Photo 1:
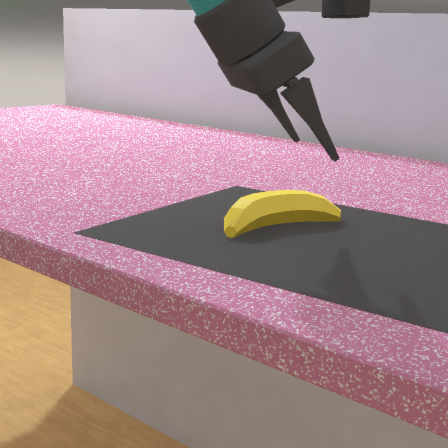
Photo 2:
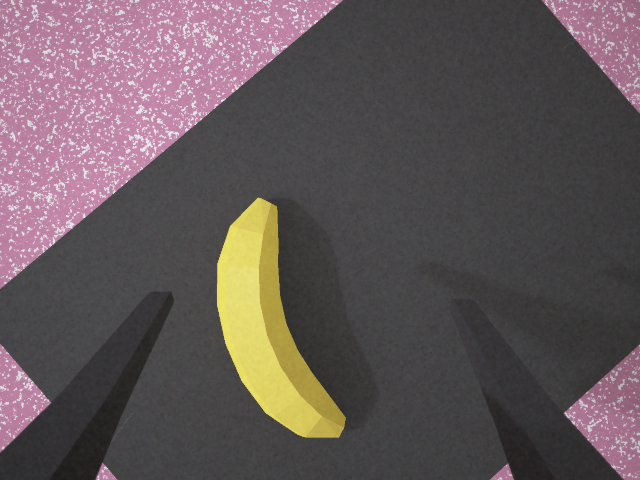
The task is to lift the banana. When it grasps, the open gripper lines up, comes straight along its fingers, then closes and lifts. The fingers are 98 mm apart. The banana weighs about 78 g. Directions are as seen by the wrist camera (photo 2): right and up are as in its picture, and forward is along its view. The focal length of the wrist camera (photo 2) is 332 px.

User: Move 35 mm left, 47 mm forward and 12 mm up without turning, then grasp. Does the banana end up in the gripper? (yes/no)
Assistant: no

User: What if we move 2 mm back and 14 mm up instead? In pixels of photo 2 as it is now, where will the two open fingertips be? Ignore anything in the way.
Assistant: (169, 257) and (453, 264)

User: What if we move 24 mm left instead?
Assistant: (103, 296) and (382, 302)

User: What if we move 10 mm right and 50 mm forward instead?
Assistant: (237, 279) and (431, 283)

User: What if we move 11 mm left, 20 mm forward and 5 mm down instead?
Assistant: (166, 301) and (405, 306)
